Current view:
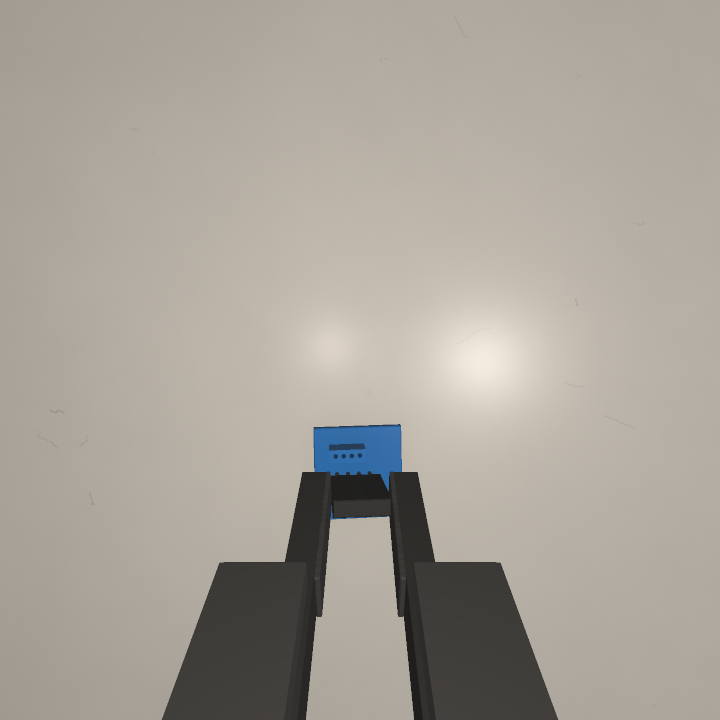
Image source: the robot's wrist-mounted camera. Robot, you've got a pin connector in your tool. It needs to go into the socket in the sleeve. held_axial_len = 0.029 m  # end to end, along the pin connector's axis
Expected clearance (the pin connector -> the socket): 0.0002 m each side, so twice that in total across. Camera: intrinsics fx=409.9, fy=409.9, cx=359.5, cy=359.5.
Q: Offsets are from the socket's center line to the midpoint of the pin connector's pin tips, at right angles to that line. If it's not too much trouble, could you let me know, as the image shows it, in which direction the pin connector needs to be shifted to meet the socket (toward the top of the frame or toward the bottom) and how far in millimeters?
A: Toward the bottom of the frame, 6.2 mm
